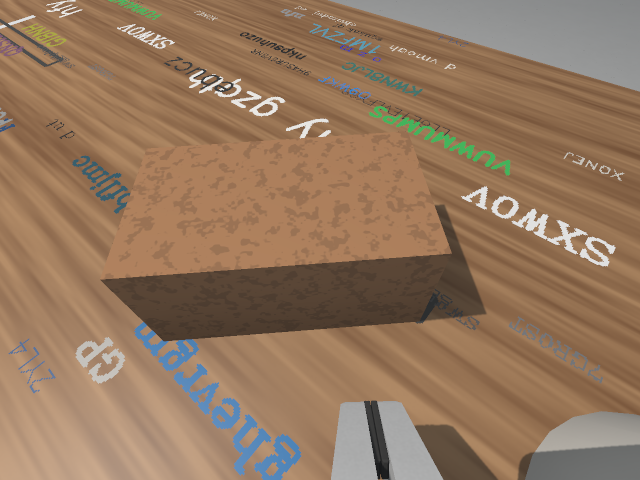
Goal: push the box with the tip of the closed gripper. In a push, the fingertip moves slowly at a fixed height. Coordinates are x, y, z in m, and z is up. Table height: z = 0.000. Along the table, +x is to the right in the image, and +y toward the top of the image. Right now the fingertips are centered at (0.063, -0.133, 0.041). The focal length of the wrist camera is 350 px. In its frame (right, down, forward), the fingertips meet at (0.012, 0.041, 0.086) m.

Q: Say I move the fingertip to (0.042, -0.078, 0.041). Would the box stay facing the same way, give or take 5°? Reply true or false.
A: true

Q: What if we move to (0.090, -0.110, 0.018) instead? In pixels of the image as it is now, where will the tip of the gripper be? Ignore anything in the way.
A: (438, 349)
